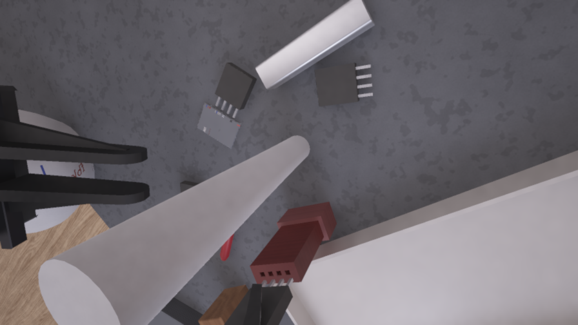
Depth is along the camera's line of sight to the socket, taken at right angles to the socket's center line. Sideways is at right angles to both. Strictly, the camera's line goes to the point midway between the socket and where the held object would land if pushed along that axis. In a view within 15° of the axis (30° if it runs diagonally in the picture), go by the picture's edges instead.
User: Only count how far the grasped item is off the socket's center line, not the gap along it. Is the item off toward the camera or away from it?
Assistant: toward
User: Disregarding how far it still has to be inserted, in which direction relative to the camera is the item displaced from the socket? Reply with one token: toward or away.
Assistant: toward
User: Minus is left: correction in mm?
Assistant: -3.2 mm
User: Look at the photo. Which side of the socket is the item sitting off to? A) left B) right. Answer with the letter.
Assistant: B
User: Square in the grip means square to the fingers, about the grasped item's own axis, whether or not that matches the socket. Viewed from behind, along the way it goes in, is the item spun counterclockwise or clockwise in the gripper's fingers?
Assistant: counterclockwise
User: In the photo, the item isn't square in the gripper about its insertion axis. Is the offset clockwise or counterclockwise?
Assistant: Counterclockwise
